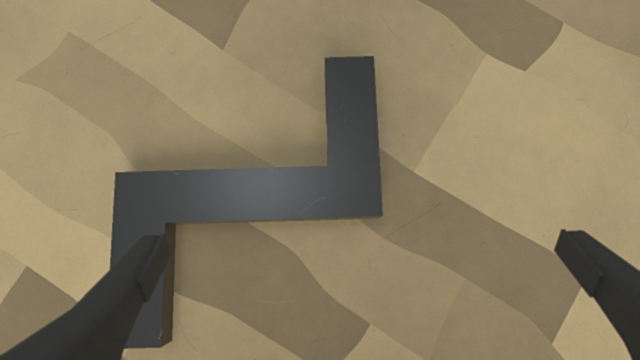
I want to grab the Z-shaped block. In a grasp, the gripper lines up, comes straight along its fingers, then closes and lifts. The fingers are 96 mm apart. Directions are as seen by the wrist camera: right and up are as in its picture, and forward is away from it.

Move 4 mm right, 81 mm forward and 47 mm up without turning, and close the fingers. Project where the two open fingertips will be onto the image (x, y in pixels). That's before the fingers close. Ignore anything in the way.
(245, 110) and (461, 107)

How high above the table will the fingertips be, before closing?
5 mm

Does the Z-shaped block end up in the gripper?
Yes
